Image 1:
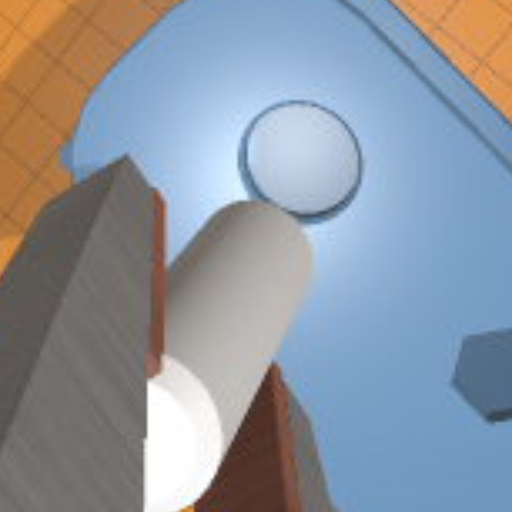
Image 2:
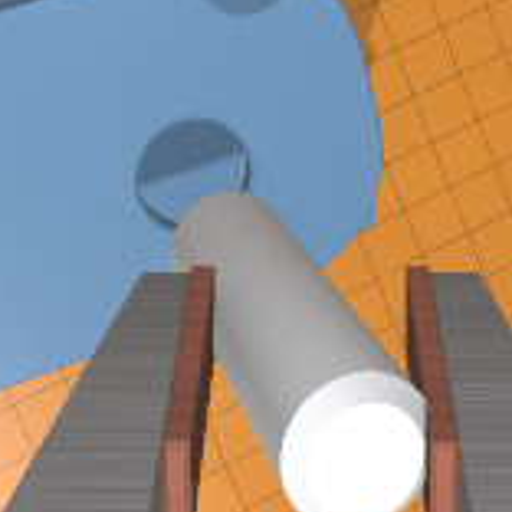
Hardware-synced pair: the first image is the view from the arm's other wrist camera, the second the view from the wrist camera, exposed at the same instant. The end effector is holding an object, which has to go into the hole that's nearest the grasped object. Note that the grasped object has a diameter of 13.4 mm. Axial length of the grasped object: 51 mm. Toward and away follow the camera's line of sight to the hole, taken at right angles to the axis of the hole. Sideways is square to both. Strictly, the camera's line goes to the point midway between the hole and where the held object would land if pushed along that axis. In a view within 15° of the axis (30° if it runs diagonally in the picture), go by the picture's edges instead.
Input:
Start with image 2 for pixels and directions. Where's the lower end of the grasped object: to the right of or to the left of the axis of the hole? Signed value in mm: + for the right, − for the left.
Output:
-0.9
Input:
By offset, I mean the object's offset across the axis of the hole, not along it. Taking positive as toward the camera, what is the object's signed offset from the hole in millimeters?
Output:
+2.2 mm
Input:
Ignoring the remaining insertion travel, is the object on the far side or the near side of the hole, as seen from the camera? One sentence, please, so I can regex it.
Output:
It is on the near side.
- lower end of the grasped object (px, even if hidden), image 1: (256, 255)
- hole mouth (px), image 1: (299, 163)
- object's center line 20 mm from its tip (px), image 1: (218, 313)
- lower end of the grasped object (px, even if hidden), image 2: (224, 243)
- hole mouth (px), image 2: (196, 176)
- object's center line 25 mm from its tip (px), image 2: (281, 331)
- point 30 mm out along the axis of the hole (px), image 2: (238, 253)
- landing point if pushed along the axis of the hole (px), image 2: (183, 165)
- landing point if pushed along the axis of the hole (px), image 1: (296, 180)
